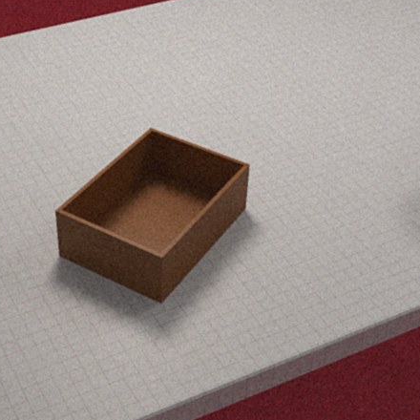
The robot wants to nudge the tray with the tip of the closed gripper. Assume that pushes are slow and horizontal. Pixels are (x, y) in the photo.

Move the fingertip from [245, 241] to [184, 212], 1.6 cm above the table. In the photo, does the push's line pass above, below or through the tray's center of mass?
Above it

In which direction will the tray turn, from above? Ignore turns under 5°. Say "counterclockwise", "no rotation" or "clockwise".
counterclockwise
